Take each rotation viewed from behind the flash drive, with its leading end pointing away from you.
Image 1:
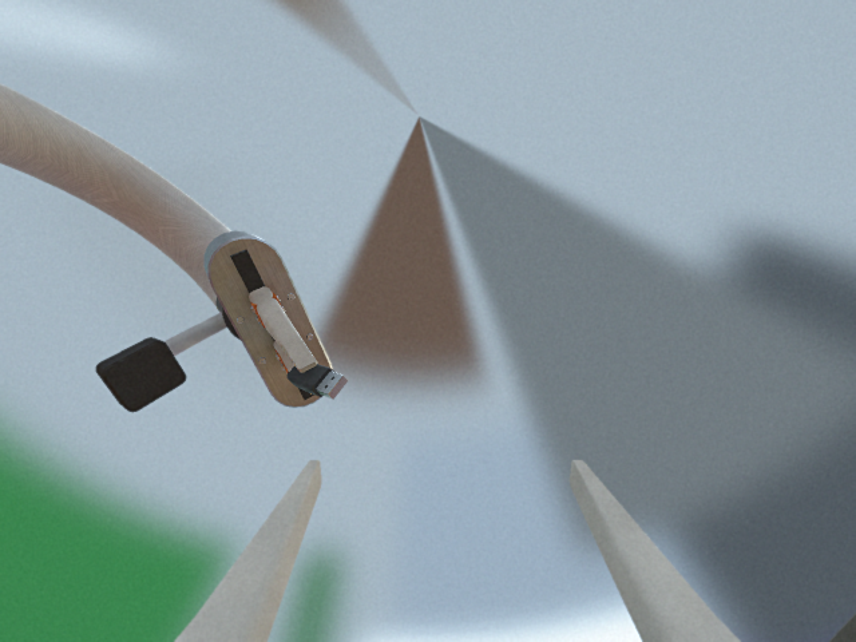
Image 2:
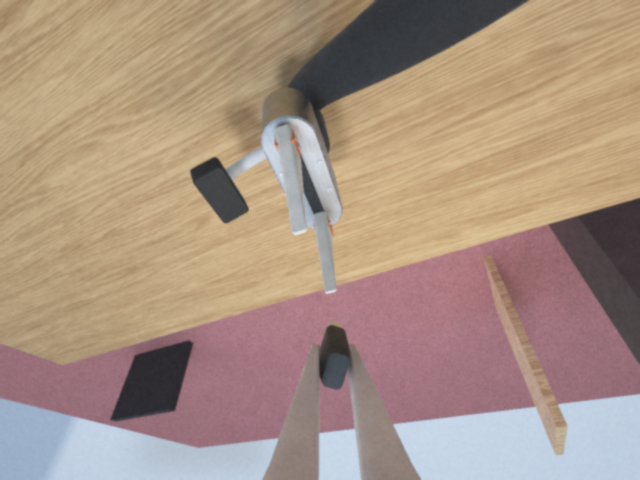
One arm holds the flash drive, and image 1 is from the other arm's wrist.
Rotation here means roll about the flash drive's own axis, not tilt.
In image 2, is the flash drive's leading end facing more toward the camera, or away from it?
away

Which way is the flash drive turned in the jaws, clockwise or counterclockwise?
clockwise
